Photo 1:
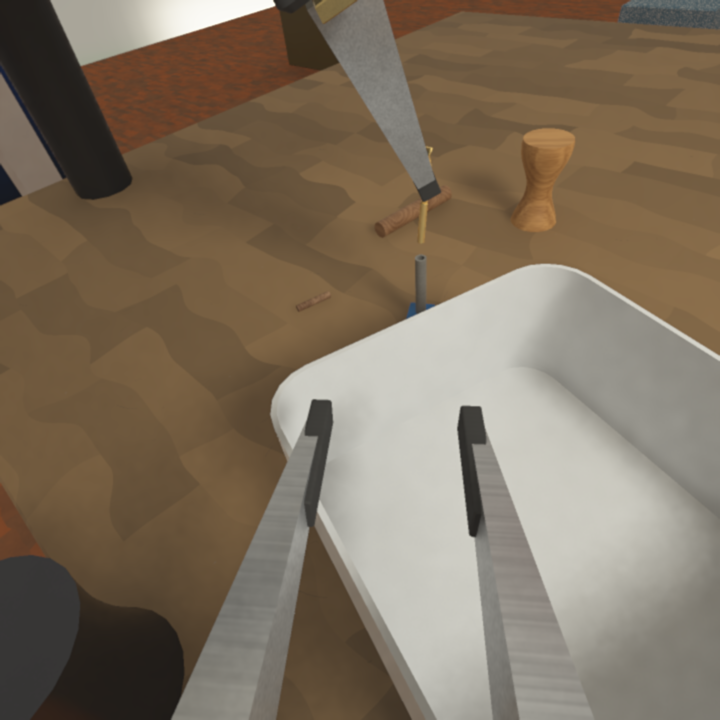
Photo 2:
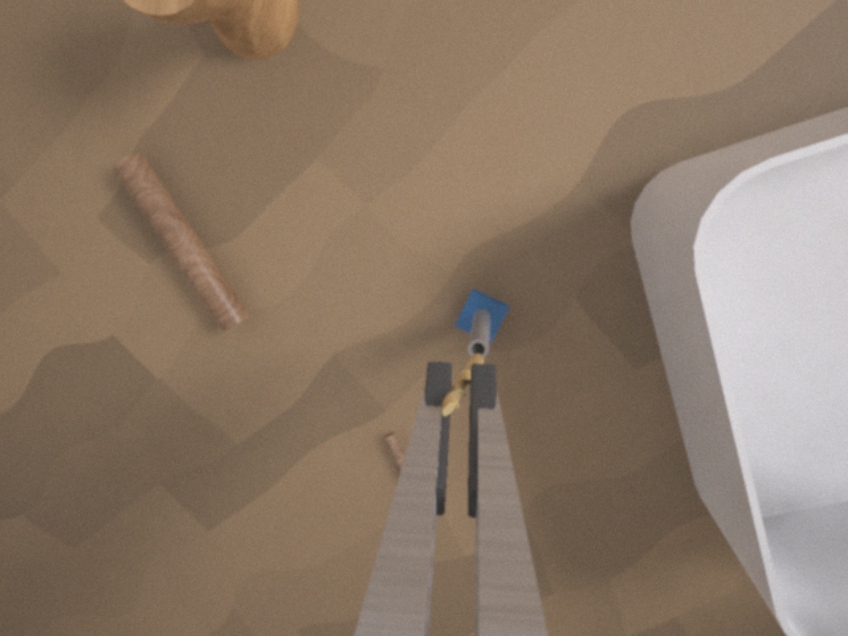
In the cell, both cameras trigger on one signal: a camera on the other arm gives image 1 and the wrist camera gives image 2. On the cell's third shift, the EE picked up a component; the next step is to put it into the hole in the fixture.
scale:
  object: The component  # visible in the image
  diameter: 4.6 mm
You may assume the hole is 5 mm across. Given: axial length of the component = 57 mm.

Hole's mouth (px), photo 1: x=420, y=257
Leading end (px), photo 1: x=420, y=242
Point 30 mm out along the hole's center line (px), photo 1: x=420, y=215
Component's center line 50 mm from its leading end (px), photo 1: x=427, y=159
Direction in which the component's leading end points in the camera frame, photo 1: [0.00, 0.76, 0.65]
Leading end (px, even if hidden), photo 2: x=477, y=359
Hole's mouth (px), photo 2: x=478, y=349
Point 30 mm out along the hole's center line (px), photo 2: x=475, y=378
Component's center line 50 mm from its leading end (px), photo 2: x=453, y=401
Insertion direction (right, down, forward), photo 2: [0.13, -0.26, 0.96]
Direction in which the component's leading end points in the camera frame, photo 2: [0.22, -0.15, 0.96]
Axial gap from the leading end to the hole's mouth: 11.7 mm
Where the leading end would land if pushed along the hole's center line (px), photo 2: x=478, y=349
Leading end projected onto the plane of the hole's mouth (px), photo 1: x=420, y=258

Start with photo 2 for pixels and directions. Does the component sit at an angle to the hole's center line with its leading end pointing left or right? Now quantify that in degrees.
Right, 6 degrees

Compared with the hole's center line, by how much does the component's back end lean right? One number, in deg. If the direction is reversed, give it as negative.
-6

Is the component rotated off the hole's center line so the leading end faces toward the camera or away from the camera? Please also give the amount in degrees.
Away, 6 degrees

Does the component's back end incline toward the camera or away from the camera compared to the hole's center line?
Toward
